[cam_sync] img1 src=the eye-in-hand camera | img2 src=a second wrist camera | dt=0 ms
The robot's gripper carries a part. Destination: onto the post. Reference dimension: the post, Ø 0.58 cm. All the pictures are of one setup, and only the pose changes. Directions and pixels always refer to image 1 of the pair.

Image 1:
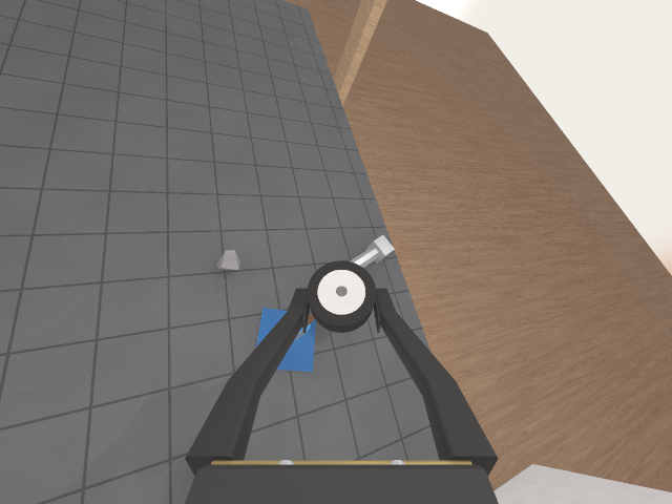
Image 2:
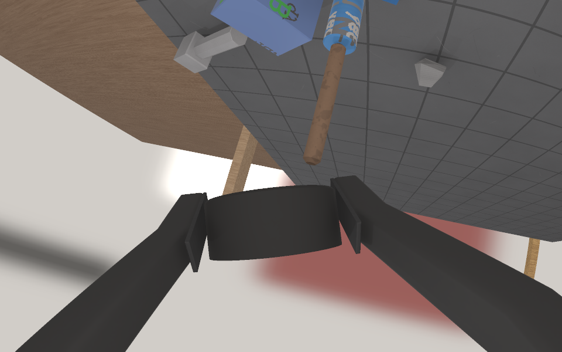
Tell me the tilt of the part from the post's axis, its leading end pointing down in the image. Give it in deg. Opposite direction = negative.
0.8
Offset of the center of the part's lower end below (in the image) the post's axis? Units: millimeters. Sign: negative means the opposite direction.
-2.9
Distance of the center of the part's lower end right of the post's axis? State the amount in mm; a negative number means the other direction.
9.9

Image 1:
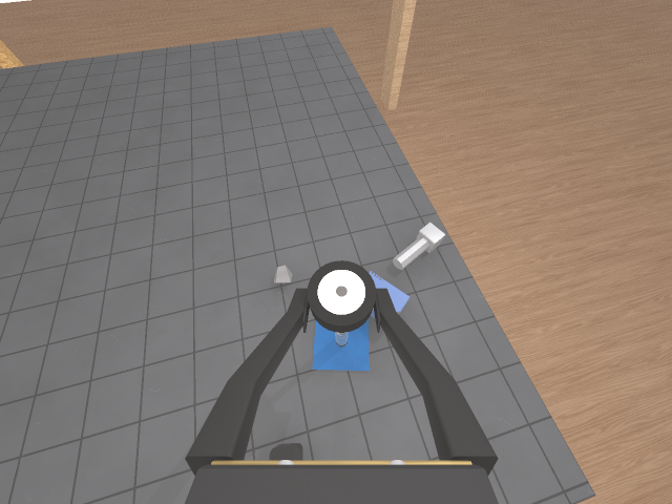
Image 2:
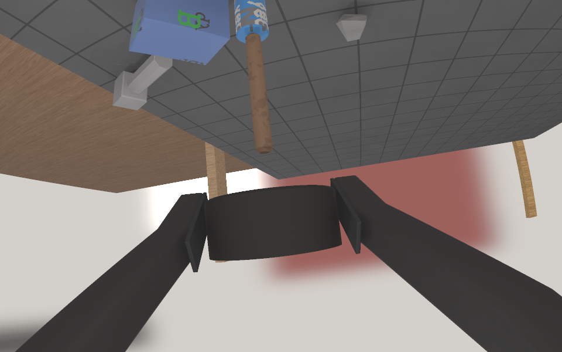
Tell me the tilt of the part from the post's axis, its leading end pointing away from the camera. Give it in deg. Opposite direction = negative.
0.0
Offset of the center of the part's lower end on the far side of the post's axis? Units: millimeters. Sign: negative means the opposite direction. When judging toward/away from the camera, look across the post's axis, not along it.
0.0
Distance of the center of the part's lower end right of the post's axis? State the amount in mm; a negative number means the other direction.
0.0

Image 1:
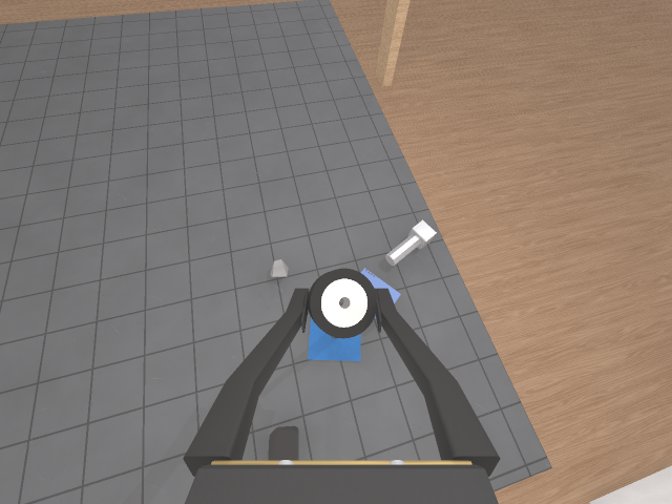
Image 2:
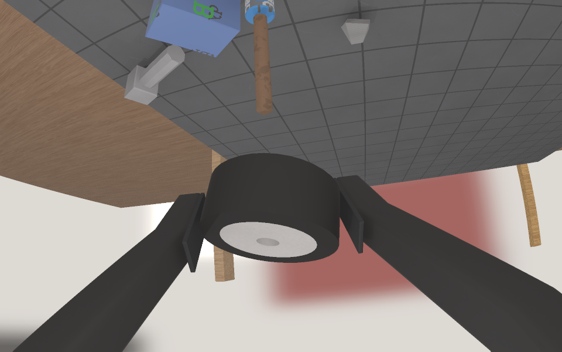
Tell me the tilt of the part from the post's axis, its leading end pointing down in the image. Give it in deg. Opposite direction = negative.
-16.8
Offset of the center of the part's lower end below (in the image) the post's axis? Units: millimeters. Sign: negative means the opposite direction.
-0.5
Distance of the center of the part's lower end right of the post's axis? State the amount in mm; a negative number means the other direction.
-1.9

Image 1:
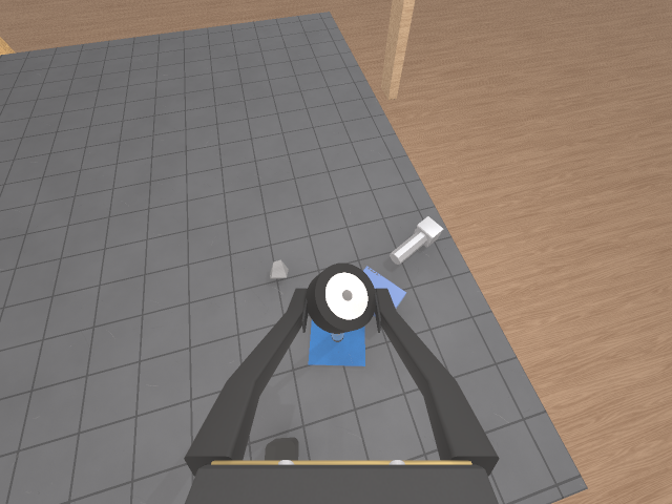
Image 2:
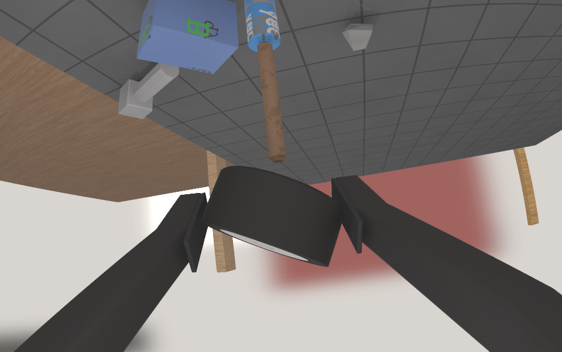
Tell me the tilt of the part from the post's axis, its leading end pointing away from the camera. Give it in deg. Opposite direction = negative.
6.9
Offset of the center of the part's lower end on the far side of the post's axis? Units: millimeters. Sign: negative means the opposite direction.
-0.1
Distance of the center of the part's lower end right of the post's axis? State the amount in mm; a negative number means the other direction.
0.0
